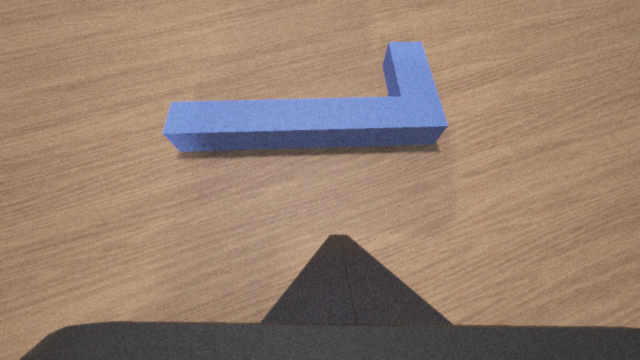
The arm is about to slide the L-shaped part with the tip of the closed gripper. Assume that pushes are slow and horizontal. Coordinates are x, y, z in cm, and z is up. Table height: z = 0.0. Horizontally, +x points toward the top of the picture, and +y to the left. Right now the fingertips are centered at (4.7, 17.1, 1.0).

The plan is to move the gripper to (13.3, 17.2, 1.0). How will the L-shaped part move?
It slides along with almost no turn.

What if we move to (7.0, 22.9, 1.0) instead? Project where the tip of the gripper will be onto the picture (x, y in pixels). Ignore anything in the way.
(233, 197)

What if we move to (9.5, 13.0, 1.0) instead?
(404, 158)
